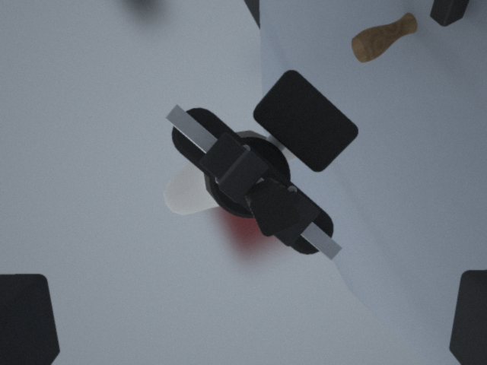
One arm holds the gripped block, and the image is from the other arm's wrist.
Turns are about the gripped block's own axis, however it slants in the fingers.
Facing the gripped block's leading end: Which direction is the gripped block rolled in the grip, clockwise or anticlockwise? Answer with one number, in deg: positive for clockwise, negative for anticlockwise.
+25
